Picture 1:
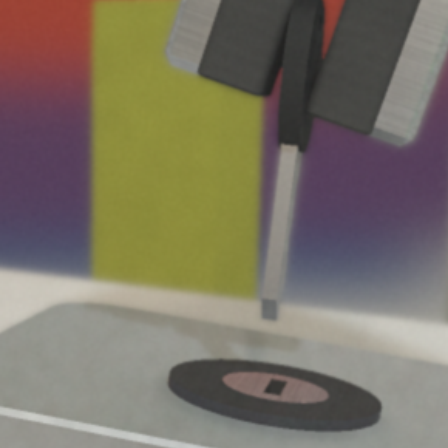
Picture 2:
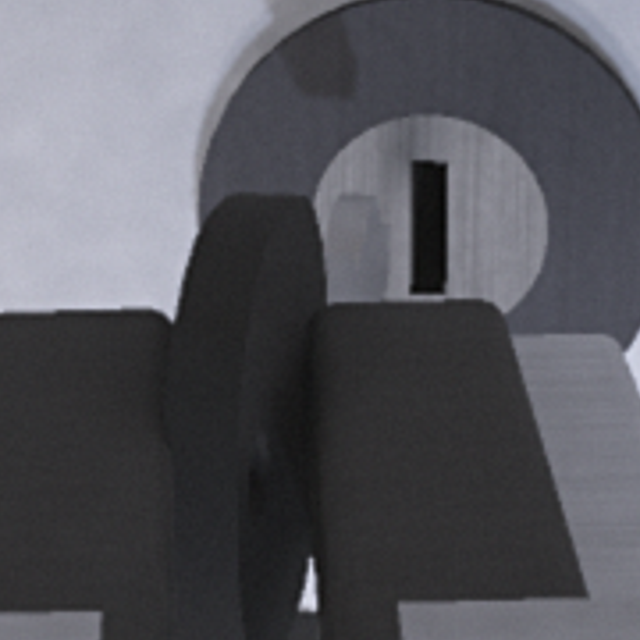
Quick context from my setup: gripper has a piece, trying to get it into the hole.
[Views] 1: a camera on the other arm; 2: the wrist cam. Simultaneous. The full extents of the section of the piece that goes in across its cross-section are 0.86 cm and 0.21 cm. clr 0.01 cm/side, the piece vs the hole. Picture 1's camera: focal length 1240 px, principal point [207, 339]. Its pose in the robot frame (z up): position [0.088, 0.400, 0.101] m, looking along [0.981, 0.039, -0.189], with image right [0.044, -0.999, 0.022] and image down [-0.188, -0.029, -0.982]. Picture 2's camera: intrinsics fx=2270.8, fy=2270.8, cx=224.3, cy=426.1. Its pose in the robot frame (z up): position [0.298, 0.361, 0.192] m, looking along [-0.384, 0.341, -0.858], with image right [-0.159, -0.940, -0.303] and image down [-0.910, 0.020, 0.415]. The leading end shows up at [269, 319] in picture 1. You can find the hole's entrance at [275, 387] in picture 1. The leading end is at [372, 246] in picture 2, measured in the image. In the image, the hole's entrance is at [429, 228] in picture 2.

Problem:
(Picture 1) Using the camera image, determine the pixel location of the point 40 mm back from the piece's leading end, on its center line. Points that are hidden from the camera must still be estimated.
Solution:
[309, 23]
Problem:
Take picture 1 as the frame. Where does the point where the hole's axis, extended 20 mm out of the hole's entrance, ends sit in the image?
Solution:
[299, 242]
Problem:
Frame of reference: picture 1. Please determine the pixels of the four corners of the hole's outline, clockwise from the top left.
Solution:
[271, 378], [287, 381], [279, 396], [262, 393]
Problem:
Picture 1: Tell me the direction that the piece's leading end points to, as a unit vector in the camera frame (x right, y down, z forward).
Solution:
[-0.13, 0.99, 0.09]
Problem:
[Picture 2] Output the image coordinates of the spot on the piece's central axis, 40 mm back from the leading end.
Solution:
[218, 481]
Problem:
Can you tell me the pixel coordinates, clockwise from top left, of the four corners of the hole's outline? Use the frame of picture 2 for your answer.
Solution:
[410, 159], [448, 161], [446, 295], [409, 294]
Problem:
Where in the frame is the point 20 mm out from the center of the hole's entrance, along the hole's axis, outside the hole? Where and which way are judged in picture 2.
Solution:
[391, 357]
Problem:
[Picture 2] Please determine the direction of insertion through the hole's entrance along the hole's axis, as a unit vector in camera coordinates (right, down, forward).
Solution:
[0.18, -0.43, 0.89]
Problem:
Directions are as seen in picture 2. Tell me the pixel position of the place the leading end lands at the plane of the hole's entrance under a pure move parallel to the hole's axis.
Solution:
[389, 196]
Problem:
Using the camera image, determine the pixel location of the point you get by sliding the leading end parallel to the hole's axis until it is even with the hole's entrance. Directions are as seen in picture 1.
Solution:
[259, 380]
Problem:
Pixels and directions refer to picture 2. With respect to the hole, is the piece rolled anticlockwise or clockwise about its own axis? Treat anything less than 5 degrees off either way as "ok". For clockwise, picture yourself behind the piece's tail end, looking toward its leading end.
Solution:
ok
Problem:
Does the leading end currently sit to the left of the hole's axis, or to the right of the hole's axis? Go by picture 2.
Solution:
Left
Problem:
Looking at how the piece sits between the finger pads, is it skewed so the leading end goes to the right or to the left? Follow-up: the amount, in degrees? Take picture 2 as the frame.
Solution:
Right, 13 degrees
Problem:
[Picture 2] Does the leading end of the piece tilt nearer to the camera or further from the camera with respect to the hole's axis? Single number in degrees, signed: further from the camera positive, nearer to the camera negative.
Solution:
6
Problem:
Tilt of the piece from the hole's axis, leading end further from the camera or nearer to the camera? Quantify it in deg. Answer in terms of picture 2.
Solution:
Further, 6 degrees
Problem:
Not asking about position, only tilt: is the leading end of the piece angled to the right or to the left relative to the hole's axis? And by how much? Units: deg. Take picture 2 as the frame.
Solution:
Right, 4 degrees
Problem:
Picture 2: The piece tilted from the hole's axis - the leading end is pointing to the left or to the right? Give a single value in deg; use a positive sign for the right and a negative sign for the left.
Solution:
4
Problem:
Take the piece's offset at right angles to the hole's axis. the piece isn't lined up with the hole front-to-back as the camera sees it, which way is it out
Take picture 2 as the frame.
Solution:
forward, toward the camera
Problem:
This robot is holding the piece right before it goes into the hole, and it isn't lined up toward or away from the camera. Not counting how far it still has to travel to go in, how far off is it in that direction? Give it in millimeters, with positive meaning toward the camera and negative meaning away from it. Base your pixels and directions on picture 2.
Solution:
+1.2 mm
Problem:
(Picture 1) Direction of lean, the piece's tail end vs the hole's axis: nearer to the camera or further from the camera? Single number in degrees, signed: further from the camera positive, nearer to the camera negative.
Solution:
7
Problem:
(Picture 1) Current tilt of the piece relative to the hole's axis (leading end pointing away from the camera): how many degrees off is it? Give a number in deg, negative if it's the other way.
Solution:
-7
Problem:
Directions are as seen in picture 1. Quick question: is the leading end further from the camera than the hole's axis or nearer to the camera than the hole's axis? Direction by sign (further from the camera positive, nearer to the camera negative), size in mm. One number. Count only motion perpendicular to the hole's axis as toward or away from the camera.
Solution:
2.2
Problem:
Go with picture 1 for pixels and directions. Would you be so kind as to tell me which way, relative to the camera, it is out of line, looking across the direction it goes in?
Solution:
Away from the camera
